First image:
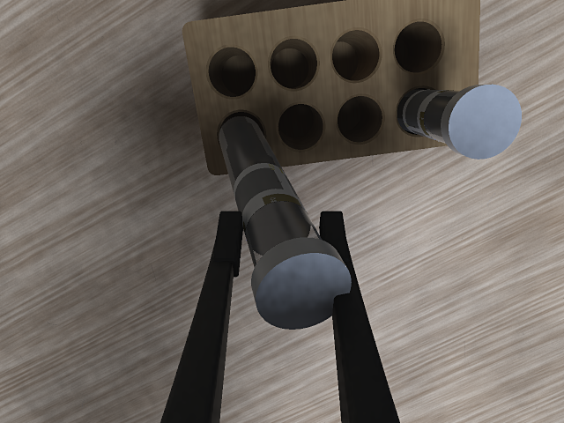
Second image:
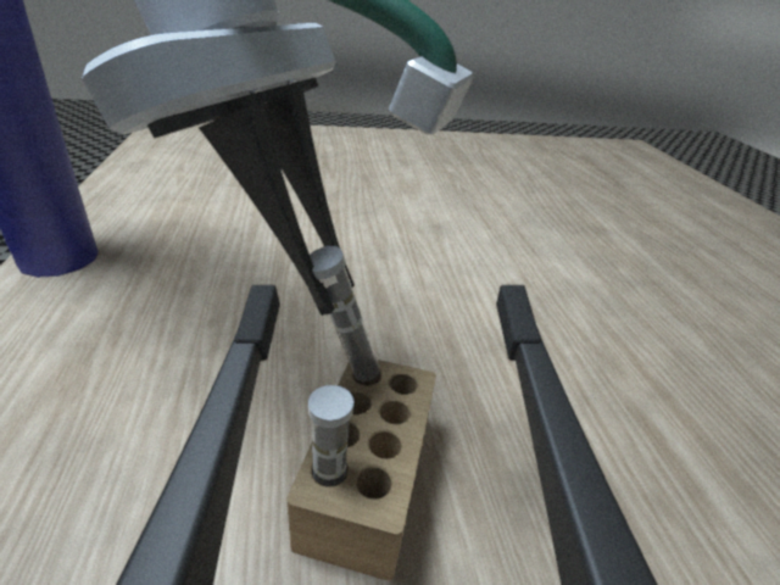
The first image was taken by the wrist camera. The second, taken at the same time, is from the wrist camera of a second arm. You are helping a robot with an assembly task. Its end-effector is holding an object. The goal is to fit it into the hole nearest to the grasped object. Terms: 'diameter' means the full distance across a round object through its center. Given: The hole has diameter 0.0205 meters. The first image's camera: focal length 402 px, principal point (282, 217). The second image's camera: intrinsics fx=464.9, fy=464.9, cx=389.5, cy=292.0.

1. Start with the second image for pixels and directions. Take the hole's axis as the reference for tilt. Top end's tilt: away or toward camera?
toward

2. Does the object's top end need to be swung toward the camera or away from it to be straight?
The top end needs to be swung away from the camera.

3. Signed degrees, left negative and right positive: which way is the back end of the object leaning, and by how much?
-16.6°
